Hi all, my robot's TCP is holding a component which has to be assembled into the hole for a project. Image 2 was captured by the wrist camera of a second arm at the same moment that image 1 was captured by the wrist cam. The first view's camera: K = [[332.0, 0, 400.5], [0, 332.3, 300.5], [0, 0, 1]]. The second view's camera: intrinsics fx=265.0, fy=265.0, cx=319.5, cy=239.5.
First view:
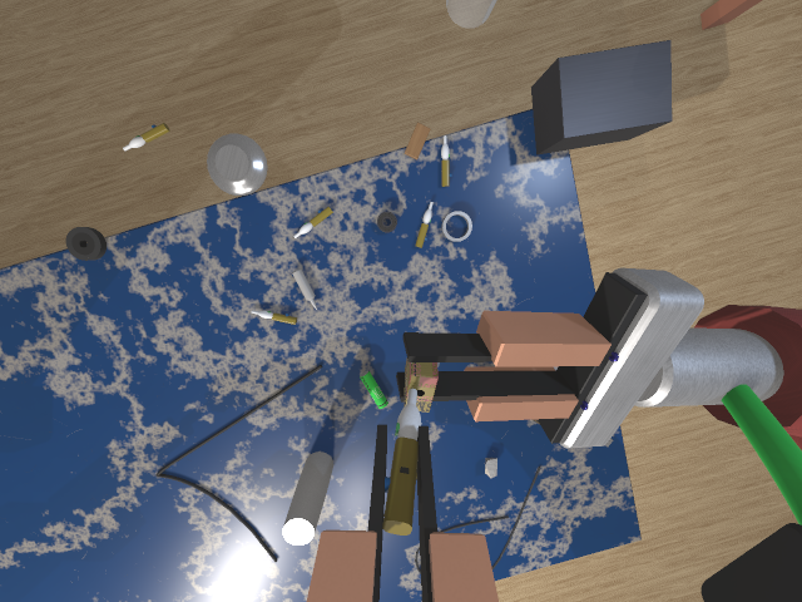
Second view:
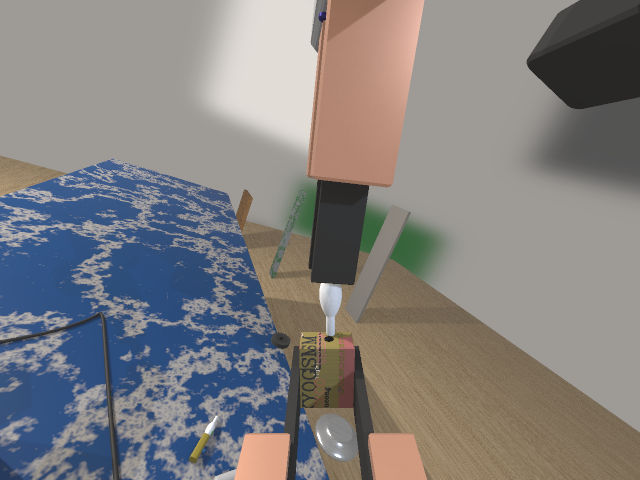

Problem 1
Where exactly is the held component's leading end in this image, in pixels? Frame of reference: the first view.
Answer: (413,391)
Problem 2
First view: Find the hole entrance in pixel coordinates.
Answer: (420,393)
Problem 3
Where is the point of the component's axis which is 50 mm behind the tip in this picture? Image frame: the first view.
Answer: (398,512)
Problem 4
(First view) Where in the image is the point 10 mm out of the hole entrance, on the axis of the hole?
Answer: (420,411)
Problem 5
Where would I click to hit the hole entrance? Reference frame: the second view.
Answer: (328,338)
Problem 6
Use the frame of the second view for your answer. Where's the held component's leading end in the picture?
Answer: (330,333)
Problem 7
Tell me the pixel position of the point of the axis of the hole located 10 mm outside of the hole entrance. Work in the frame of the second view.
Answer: (329,317)
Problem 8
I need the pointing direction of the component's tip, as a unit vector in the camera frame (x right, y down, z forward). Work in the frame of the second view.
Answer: [0.01, 0.99, 0.14]
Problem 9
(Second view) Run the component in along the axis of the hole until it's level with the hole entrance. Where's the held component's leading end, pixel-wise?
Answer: (330,334)
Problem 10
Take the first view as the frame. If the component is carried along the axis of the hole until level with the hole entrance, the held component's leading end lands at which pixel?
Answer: (413,390)
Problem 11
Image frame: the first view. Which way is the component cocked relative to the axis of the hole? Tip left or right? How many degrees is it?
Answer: right, 4.9°
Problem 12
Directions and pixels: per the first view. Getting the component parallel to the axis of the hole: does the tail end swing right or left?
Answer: right
